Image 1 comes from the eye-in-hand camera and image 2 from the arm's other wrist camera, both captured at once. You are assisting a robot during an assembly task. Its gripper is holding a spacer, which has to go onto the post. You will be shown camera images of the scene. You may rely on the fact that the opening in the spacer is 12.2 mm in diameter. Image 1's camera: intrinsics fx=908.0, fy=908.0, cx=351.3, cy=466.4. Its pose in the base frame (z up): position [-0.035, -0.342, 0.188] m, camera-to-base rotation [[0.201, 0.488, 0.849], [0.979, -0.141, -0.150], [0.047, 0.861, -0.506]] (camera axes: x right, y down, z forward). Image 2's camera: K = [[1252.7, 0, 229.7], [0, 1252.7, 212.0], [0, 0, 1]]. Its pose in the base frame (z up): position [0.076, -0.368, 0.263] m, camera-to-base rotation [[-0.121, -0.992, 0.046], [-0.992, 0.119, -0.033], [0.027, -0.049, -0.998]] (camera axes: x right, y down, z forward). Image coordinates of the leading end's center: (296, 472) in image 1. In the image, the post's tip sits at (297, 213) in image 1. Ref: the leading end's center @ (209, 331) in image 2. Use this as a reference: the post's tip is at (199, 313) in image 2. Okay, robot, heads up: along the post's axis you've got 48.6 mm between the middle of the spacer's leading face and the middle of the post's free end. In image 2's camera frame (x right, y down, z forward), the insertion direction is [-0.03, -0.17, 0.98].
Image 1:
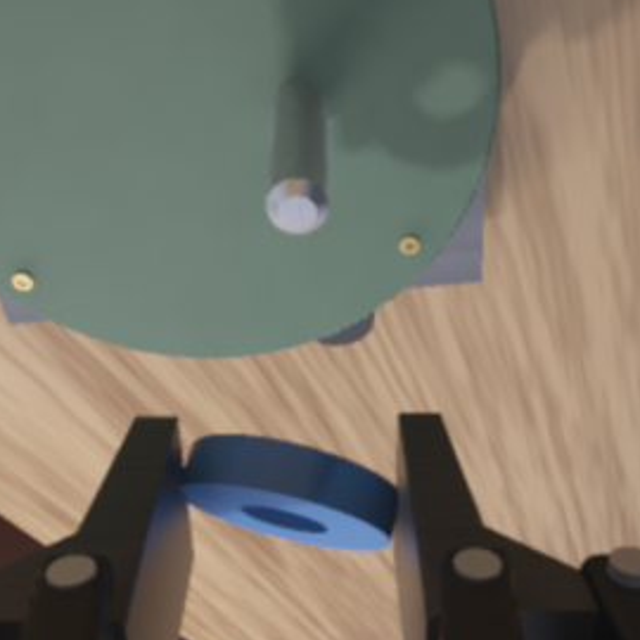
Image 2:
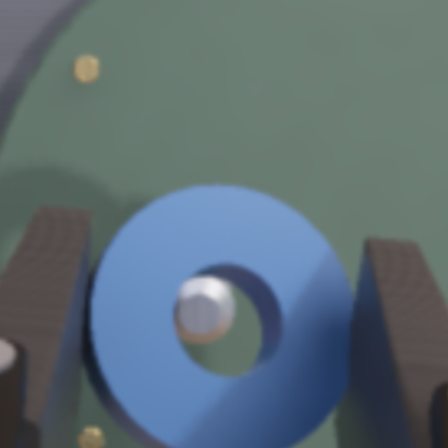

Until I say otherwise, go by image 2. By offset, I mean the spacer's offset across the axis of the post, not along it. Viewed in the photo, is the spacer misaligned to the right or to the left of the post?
Right
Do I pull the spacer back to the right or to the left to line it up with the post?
left
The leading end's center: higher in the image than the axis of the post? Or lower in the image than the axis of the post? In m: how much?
Higher, 0.0105 m
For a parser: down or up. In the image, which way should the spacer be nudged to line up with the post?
down
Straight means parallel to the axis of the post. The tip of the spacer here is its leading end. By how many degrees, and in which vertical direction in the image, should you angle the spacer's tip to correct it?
25° up
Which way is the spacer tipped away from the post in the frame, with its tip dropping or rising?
dropping
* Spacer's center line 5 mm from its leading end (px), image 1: (287, 507)
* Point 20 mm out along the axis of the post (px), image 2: (200, 351)
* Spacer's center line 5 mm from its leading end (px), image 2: (223, 323)
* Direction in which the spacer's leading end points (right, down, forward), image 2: [-0.31, 0.27, 0.91]
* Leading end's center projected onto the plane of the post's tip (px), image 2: (206, 244)
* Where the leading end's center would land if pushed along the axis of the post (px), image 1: (300, 267)
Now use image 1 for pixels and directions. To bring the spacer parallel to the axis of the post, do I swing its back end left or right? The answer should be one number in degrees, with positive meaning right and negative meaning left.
+13
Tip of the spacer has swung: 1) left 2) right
2
